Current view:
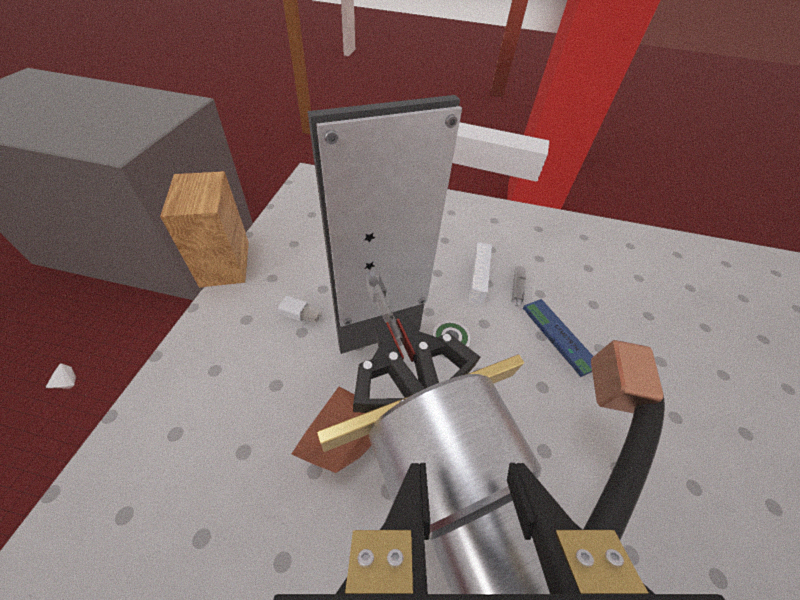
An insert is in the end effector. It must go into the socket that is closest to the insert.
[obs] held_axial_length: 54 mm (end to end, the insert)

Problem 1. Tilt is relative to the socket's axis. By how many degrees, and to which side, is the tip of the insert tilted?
2° to the right

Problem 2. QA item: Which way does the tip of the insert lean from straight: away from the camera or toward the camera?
The tip leans 4° toward the camera.

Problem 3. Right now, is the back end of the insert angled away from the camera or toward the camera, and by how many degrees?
Away from the camera, 4 degrees

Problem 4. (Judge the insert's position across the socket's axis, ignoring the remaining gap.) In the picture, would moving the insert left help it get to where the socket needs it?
No

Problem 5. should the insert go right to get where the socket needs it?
yes

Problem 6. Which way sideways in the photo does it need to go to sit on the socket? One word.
right
